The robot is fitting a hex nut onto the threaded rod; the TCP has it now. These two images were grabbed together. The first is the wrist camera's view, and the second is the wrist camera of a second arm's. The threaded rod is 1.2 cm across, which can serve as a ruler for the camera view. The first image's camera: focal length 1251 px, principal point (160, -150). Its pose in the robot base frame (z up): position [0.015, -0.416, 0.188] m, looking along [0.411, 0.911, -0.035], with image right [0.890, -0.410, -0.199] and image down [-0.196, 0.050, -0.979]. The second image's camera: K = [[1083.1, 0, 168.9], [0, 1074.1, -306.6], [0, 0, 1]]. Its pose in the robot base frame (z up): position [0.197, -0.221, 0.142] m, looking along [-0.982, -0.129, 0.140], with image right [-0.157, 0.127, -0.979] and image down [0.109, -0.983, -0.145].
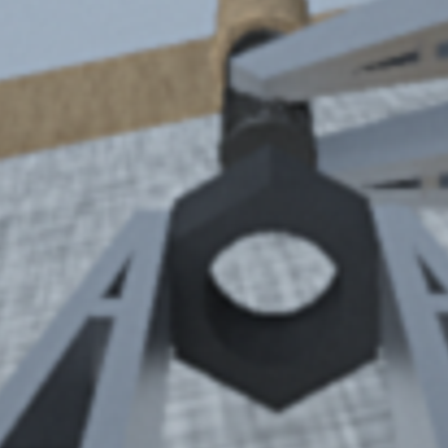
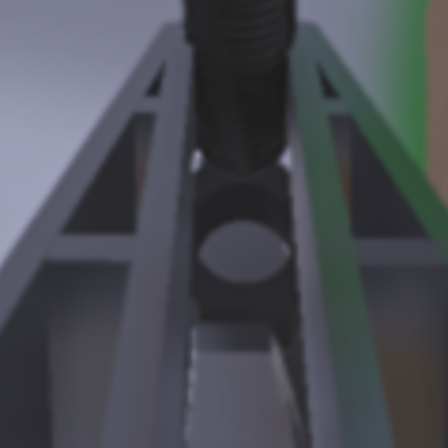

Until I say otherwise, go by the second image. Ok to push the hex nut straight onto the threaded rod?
Yes. It's lined up and straight, so push it straight on.
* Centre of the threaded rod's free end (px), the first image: (267, 164)
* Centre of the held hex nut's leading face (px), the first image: (272, 250)
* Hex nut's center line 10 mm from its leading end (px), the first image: (273, 300)
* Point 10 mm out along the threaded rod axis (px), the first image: (269, 199)
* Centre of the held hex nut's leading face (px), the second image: (243, 230)
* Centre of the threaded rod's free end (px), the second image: (241, 131)
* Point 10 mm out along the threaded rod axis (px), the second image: (242, 177)
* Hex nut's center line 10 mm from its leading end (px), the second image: (244, 268)
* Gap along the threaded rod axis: 22.2 mm
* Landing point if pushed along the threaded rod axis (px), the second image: (241, 132)
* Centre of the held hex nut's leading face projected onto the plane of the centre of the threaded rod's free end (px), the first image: (269, 165)
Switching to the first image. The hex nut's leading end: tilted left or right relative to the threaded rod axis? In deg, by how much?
0°
